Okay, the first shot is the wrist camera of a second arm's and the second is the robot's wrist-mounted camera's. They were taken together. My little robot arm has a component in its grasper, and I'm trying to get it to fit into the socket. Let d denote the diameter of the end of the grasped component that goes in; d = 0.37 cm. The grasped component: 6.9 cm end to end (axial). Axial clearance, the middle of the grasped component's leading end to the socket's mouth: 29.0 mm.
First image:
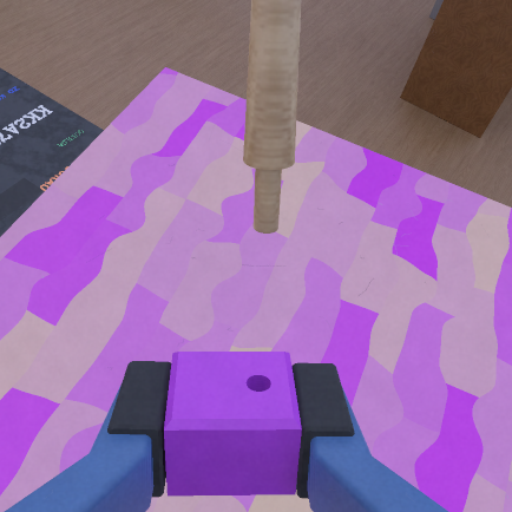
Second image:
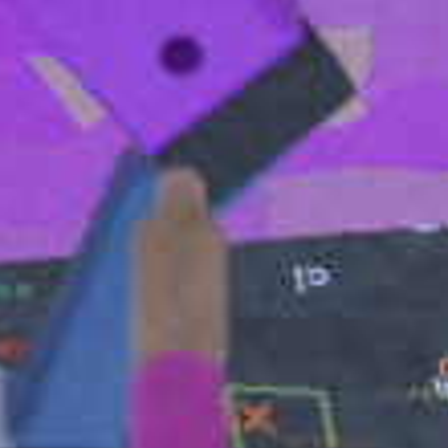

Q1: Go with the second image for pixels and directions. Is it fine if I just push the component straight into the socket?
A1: Yes. It's lined up and straight, so push it straight in.
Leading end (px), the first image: [265, 228]
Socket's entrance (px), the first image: [258, 383]
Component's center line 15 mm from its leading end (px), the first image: [270, 126]
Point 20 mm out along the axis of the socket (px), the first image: [263, 281]
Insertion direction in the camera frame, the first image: [-0.02, 0.88, 0.47]
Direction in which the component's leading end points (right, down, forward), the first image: [-0.02, 0.88, 0.47]
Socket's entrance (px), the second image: [181, 55]
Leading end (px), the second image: [180, 187]
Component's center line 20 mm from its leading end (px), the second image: [179, 307]
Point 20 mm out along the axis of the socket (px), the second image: [180, 142]
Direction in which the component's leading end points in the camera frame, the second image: [-0.03, -0.37, 0.93]
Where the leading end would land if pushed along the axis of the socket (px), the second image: [181, 55]
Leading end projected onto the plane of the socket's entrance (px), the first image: [258, 383]
